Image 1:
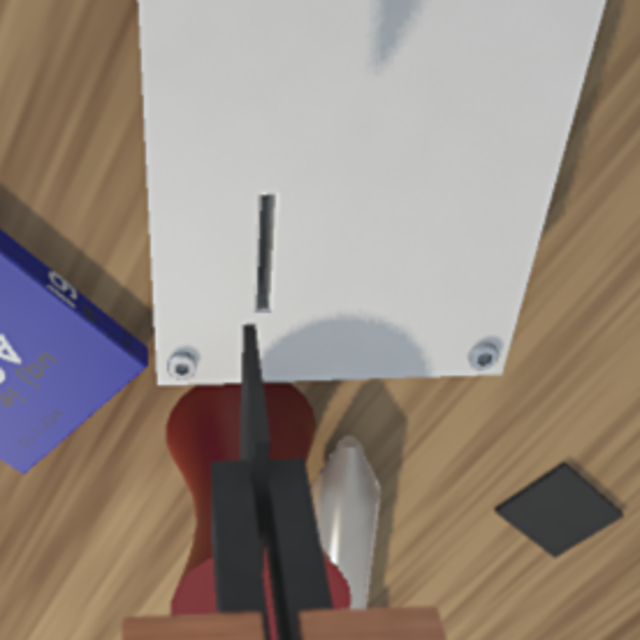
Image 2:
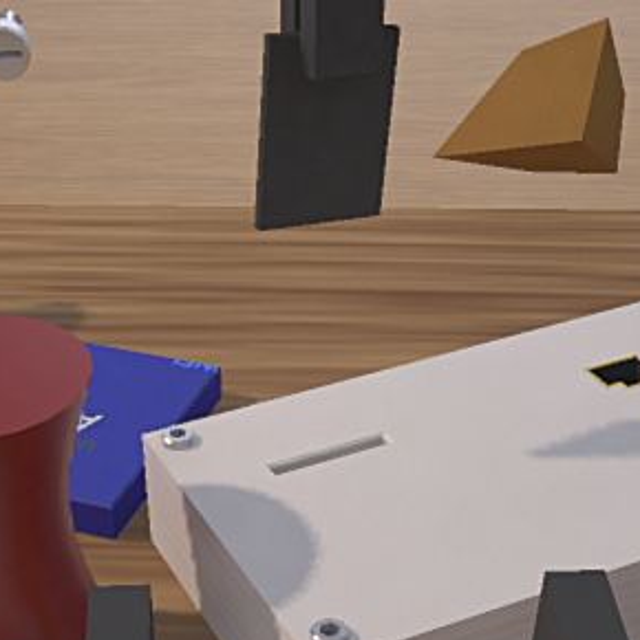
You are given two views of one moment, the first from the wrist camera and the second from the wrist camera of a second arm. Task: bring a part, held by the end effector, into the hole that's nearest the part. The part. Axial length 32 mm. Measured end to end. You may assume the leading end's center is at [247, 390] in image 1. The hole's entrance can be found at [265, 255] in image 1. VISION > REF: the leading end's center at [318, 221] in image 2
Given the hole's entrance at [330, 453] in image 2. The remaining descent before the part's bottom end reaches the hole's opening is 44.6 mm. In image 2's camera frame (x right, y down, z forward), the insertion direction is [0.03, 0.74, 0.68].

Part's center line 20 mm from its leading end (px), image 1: [253, 463]
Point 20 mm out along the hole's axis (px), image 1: [276, 309]
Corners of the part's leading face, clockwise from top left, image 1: [242, 323], [256, 323], [251, 451], [239, 451]
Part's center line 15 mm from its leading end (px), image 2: [325, 135]
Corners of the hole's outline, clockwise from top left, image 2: [269, 465], [382, 434], [389, 441], [276, 473]
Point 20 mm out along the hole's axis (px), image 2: [332, 363]
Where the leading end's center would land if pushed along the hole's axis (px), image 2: [315, 434]
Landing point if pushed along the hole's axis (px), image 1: [229, 255]
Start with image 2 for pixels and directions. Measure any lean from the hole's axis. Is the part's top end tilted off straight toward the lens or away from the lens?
Away from the lens, 4 degrees.
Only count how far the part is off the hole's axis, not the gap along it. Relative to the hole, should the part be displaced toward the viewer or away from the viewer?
Toward the viewer
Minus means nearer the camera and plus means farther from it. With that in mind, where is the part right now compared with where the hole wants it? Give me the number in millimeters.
+6.5 mm
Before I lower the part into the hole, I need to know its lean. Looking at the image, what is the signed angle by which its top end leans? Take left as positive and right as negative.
-4°
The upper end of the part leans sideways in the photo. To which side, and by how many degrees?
Right, 4°
